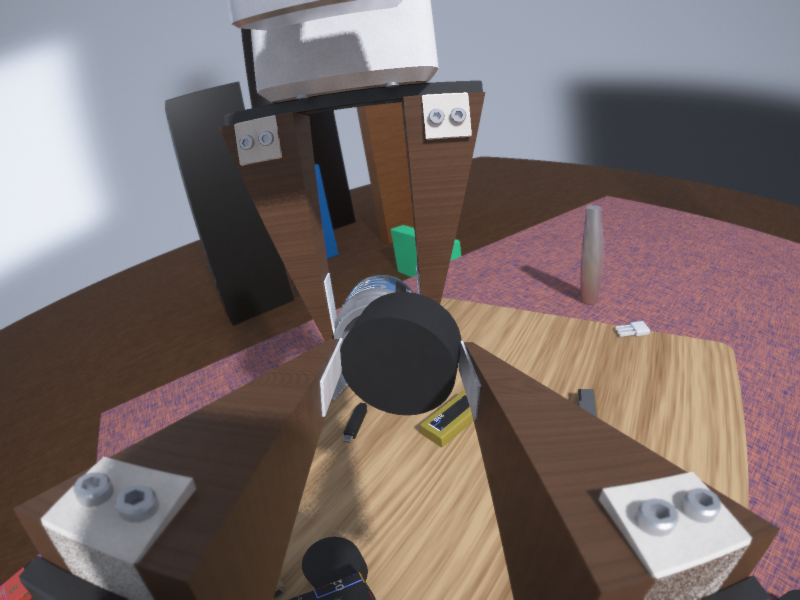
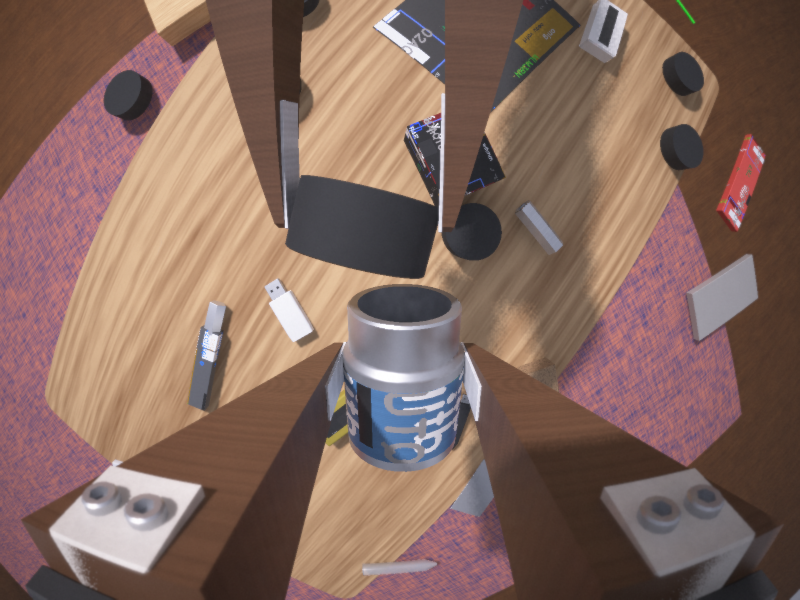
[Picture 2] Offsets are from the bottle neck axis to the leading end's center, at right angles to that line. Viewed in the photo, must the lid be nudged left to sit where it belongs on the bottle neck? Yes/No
No
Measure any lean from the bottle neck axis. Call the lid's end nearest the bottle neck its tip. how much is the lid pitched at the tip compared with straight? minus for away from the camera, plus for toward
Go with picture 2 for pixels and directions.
+10°
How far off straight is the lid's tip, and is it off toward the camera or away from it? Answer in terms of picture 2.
10°, toward the camera
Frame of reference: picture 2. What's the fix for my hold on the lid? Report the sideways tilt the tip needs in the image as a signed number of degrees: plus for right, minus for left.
14°
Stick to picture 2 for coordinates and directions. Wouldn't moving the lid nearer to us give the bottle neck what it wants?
No
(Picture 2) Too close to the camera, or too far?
Too close.
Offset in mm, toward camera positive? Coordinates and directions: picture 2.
5.9 mm
